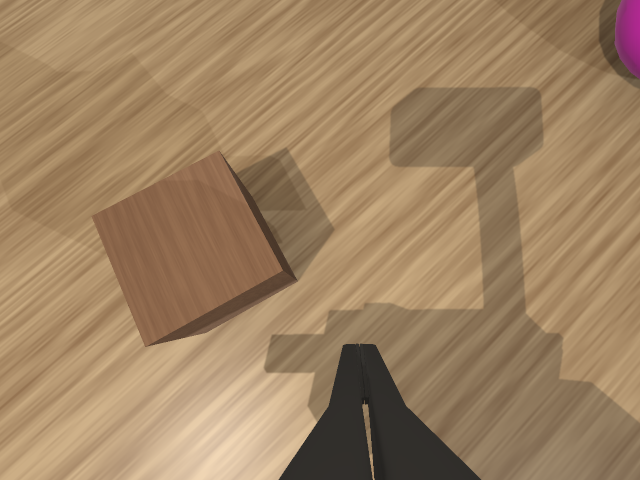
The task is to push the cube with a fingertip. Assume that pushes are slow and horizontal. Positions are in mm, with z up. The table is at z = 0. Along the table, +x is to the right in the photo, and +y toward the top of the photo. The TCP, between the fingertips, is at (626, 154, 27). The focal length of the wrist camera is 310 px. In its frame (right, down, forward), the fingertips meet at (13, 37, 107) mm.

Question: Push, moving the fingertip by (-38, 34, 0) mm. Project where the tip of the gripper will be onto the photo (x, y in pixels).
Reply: (253, 251)

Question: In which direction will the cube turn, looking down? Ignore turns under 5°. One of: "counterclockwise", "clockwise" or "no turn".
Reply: counterclockwise

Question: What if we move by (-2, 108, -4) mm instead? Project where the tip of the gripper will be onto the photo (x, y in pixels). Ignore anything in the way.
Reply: (346, 82)

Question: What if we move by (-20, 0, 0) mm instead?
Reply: (302, 347)

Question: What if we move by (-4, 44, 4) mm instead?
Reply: (345, 222)
